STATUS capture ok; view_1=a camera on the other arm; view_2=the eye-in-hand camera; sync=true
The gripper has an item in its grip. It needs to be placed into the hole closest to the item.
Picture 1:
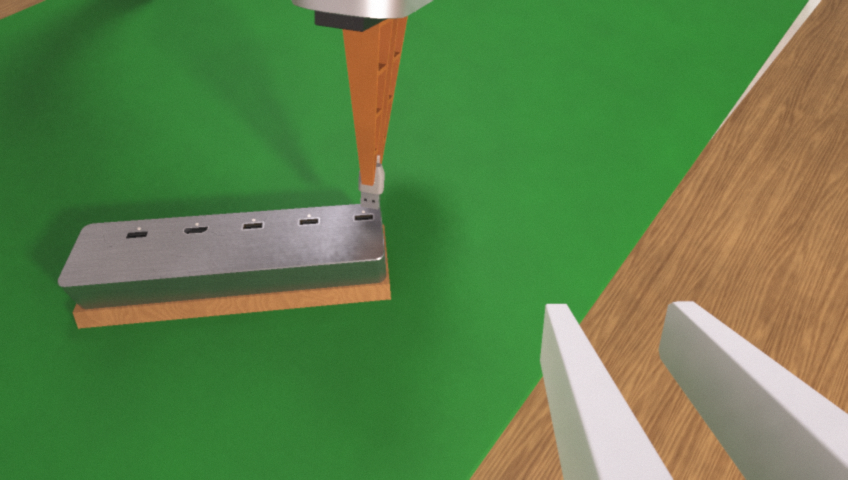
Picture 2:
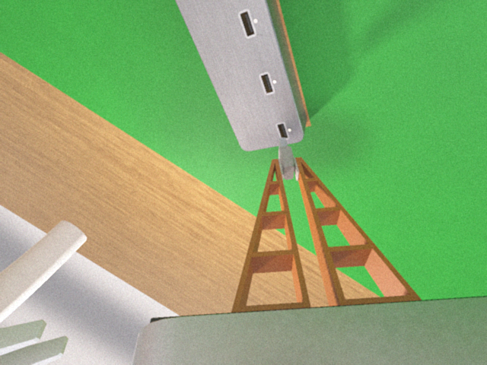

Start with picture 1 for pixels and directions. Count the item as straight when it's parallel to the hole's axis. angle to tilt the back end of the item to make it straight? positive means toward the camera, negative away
+15°

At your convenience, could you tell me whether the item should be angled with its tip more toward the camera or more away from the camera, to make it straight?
Away

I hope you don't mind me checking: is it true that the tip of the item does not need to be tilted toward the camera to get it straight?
Yes

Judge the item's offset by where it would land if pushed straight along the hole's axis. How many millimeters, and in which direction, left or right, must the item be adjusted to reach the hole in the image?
5 mm, left

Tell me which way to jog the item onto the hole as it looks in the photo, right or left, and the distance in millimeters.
Left, 5 millimeters

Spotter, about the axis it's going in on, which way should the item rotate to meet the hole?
Counterclockwise

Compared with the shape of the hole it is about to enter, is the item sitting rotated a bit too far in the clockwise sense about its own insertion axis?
Yes

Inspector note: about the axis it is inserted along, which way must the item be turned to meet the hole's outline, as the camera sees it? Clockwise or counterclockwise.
counterclockwise

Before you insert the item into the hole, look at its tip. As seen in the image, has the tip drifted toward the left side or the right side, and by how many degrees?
The left side, 7 degrees

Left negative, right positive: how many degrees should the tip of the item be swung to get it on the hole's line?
7°

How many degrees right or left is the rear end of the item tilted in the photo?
7° right.
